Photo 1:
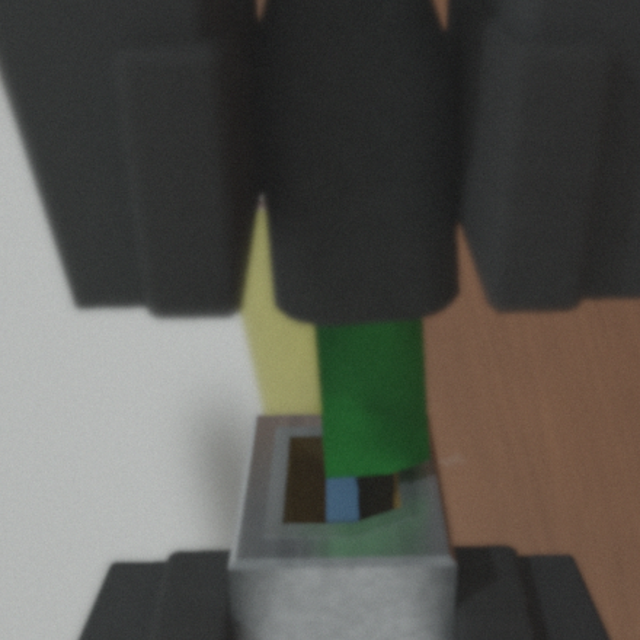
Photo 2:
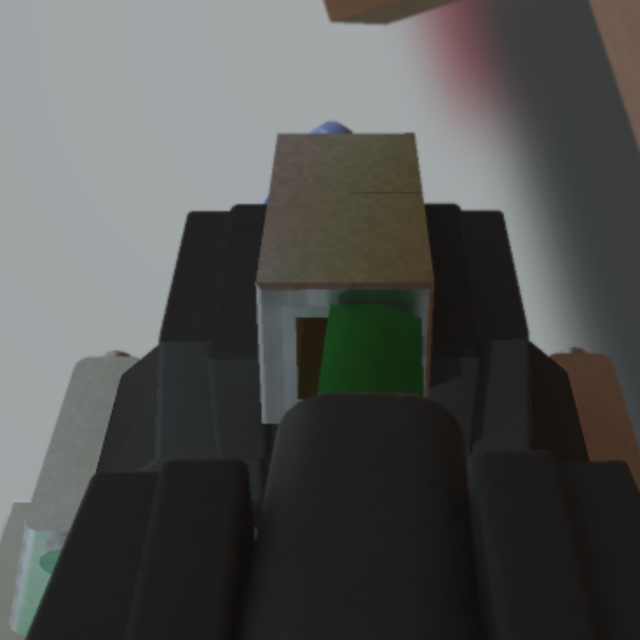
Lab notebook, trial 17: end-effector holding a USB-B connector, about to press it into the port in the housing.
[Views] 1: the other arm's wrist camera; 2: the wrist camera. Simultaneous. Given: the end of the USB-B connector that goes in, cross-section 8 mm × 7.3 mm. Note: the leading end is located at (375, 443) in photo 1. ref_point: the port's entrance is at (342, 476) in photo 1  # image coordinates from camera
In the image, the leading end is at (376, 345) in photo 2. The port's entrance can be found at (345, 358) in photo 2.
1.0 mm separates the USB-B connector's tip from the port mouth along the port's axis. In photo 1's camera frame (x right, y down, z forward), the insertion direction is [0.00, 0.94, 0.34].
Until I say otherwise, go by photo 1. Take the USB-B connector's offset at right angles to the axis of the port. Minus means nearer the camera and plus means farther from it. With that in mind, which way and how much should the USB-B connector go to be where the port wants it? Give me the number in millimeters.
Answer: -2.3 mm
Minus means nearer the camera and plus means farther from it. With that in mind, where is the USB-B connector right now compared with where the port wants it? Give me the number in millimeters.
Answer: +2.3 mm
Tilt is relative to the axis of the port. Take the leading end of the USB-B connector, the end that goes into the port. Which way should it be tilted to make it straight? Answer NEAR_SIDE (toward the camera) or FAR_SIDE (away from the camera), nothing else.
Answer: FAR_SIDE
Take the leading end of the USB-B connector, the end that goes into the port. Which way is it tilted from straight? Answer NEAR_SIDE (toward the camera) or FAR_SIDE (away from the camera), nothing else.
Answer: NEAR_SIDE
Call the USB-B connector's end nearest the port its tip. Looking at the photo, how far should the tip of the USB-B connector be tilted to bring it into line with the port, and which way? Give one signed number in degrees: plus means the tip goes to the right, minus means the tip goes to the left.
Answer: -4°
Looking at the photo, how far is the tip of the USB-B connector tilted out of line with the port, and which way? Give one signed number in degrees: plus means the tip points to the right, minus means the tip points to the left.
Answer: 4°
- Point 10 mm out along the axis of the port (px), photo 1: (340, 356)
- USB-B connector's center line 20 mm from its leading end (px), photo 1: (358, 181)
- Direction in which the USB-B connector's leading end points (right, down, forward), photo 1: [0.07, 0.97, 0.24]
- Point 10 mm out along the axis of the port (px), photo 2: (344, 460)
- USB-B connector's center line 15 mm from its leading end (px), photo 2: (368, 492)
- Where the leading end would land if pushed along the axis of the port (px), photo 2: (375, 337)
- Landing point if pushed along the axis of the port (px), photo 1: (375, 454)
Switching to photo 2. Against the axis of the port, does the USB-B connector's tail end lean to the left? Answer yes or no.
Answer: Yes
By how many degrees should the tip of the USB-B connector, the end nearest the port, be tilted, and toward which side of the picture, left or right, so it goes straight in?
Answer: 3° to the left
